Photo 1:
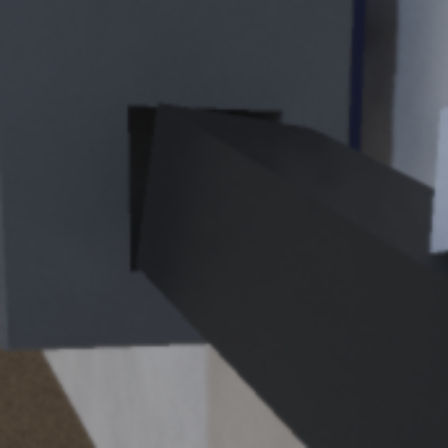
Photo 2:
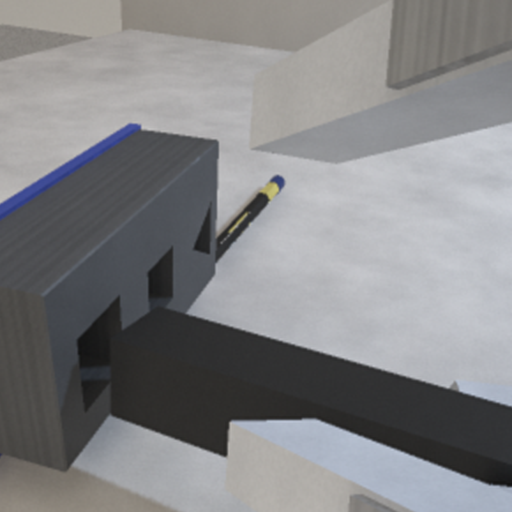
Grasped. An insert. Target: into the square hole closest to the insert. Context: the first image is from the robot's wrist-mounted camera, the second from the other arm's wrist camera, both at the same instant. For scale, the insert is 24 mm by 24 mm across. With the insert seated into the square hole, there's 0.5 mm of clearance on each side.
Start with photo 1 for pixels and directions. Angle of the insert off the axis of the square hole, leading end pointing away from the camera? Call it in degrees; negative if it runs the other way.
-1
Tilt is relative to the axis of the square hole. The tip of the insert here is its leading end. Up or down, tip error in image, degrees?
Up 7°
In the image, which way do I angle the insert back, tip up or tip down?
Tip down
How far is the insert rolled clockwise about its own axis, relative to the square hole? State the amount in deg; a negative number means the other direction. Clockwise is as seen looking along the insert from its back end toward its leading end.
7
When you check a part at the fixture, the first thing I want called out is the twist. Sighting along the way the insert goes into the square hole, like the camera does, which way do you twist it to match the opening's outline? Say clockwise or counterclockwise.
counterclockwise
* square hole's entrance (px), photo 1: (207, 191)
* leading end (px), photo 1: (223, 196)
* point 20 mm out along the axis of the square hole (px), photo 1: (247, 202)
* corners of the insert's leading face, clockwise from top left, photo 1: (157, 102), (310, 127), (283, 281), (135, 265)
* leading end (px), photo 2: (134, 359)
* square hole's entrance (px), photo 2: (102, 353)
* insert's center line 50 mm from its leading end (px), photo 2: (302, 413)
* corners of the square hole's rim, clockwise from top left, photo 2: (119, 294), (124, 364), (84, 414), (76, 340)
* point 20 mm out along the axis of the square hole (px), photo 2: (167, 369)
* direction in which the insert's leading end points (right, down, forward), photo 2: [-0.89, -0.27, 0.36]
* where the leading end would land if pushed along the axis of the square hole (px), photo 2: (102, 351)
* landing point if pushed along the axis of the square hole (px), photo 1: (204, 191)
